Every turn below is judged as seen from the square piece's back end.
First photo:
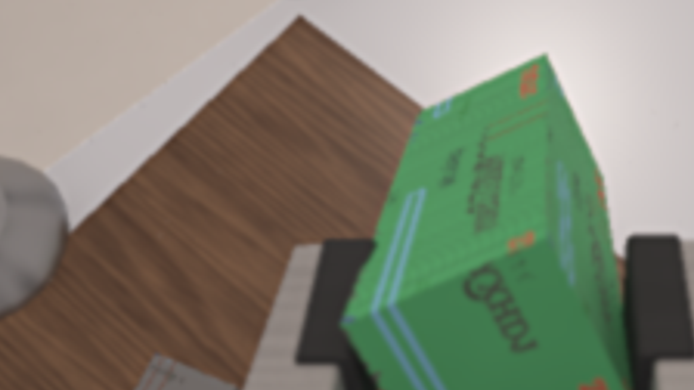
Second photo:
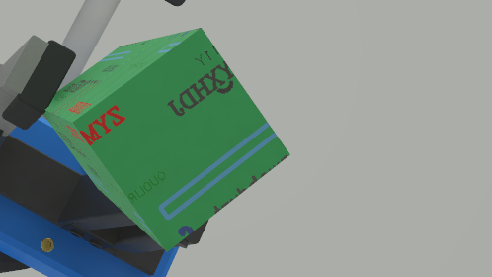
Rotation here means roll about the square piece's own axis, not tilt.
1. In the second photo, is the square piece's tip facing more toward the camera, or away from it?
toward
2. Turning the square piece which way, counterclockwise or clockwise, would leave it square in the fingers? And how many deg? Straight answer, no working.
24.1° clockwise
